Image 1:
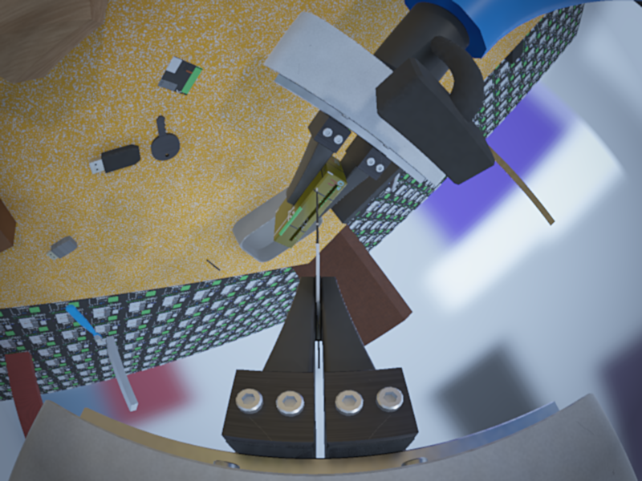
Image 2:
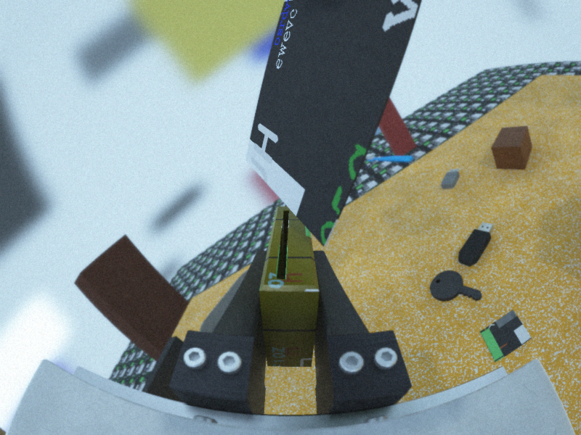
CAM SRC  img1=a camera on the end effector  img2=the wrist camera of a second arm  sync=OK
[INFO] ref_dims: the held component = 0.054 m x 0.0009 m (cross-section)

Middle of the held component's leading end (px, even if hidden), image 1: (317, 230)
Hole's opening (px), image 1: (311, 214)
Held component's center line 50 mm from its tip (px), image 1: (317, 267)
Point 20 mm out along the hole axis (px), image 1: (313, 234)
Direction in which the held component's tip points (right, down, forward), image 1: [-0.02, -0.38, 0.93]
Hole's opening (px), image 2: (284, 234)
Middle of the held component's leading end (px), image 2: (277, 194)
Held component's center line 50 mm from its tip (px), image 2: (319, 46)
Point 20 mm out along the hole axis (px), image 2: (283, 182)
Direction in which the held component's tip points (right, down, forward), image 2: [-0.25, 0.78, 0.57]
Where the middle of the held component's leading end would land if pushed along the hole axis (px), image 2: (277, 236)
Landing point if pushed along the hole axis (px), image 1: (315, 215)

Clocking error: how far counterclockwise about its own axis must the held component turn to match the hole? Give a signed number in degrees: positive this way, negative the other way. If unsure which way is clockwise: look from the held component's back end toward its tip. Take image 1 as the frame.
-35.3

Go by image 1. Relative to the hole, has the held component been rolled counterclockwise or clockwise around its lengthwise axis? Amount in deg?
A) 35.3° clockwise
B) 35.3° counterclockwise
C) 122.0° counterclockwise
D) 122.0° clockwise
B

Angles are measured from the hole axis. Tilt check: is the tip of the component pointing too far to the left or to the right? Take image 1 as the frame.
right

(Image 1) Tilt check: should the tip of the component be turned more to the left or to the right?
left

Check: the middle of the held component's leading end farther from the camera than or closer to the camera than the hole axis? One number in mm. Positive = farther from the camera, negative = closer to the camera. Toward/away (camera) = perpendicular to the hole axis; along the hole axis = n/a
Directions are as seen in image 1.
0.6

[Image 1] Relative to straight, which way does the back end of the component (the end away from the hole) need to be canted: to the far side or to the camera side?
Far side

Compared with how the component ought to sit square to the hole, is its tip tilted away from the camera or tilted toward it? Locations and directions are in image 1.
Away from the camera
